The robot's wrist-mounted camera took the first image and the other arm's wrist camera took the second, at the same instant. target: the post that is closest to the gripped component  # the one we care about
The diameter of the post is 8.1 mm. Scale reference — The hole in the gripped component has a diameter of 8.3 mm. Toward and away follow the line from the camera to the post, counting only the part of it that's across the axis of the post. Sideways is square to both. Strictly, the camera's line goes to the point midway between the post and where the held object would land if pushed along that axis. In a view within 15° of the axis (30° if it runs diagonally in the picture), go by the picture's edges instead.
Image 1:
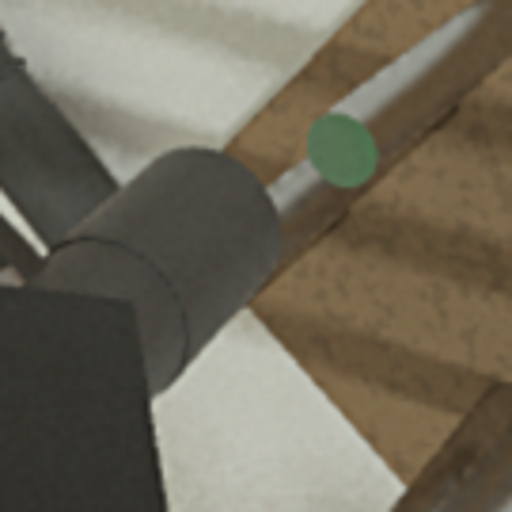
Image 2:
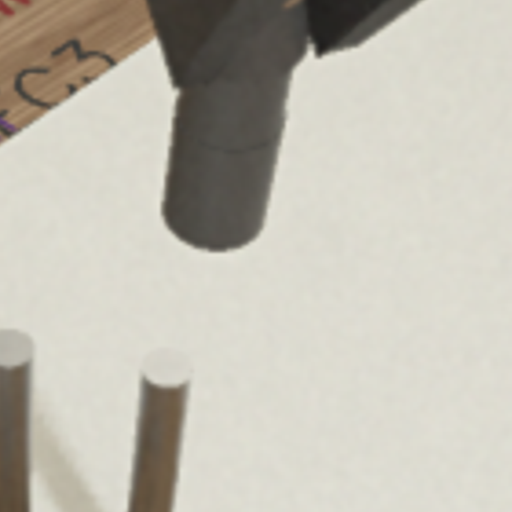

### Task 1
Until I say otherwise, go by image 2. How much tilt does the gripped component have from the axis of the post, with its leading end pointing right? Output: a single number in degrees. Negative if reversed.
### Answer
-1
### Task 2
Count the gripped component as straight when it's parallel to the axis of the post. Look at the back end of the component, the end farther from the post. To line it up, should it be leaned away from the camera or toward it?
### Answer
Away
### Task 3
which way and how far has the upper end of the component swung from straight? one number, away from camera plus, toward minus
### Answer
-4°
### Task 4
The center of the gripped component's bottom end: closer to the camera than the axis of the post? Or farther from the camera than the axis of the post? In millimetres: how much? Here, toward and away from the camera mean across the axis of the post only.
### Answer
farther, 2.1 mm
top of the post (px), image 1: (341,150)
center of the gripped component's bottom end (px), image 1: (207,221)
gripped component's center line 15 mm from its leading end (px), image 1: (133,295)
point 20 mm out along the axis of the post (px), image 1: (252,220)
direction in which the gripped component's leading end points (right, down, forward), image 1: [0.42, -0.29, 0.86]
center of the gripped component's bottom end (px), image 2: (213,213)
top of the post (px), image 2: (167,366)
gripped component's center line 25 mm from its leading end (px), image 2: (235,80)
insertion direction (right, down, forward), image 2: [-0.02, 0.62, 0.79]
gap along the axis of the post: 30.7 mm
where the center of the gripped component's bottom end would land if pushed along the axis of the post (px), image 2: (193,359)
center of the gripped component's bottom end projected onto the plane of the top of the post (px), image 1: (350,112)
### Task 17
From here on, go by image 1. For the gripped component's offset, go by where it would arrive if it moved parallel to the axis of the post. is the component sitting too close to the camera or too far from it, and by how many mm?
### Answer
too close to the camera, 3.7 mm
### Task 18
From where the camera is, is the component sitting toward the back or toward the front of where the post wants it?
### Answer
front
